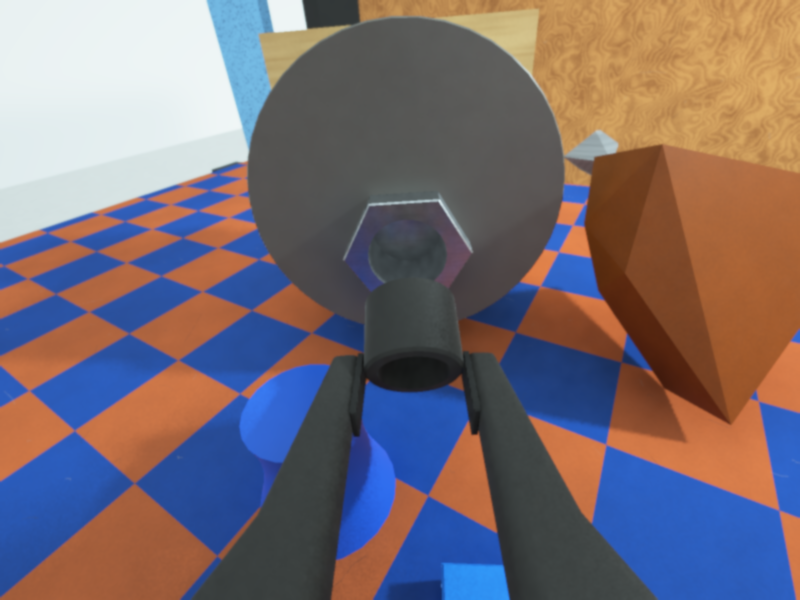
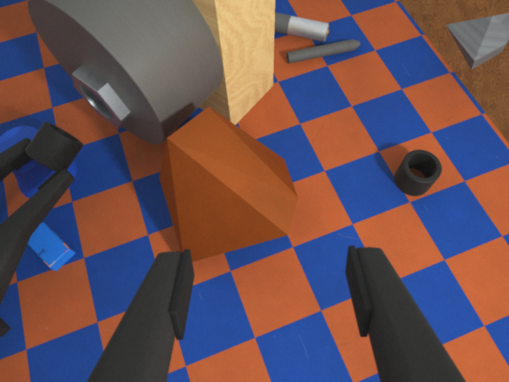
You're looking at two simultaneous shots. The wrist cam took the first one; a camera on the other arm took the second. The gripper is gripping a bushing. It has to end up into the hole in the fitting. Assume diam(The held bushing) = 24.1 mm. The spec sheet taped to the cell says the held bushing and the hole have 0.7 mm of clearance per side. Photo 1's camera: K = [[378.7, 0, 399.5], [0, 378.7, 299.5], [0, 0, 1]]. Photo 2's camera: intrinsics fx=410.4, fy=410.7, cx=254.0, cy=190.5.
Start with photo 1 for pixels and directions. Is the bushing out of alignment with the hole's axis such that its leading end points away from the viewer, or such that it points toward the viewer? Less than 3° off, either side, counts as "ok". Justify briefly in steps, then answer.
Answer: Leading end at [410, 305]
10 mm back along its center line: [411, 338]
If it were straight, that would be at [410, 329]
The difference has a component of 10.2 px away from the viewer
At about 3.08 px/mm, that's 10.2 / 3.08 = 3.3 mm
Its tail end leans asin(3.3 / 10) = 19° that way, so its leading end points toward the viewer
So: toward
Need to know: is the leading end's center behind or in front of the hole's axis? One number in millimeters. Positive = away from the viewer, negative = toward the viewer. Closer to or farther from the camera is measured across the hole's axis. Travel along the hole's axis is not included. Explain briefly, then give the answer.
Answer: Photo 1: leading end at [410, 305], hole at [407, 256]
Photo 2: leading end at [64, 133], hole at [96, 103]
Let g be the gap along the axis, d the offset away from photo 1's camera, and s the offset to the right in photo 1
s ≈ 0.5 mm
In photo 1 it looks 13.2 mm out along the axis: 0.47 g + 0.88 d = 13.2
In photo 2 it looks 25.3 mm out along the axis: 0.98 g + 0.17 d - 0.13 s = 25.3
Solving: g = 25.7 mm, d = 1.3 mm
So: +1.3
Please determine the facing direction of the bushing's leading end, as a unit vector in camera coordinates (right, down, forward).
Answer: [-0.03, -0.81, 0.59]
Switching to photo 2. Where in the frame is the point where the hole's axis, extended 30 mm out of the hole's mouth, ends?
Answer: [57, 136]
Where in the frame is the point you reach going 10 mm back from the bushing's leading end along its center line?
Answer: [54, 147]
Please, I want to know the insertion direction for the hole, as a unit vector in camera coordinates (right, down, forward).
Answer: [0.62, -0.72, 0.32]
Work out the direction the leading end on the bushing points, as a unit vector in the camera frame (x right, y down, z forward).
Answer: [0.56, -0.83, 0.01]
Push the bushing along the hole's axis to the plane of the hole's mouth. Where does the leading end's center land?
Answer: [97, 104]
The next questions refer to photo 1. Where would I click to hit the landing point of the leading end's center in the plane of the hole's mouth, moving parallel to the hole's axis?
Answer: [409, 260]
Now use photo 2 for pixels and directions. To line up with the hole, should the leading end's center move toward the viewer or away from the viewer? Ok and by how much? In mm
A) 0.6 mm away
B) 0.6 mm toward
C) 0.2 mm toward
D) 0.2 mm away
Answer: B
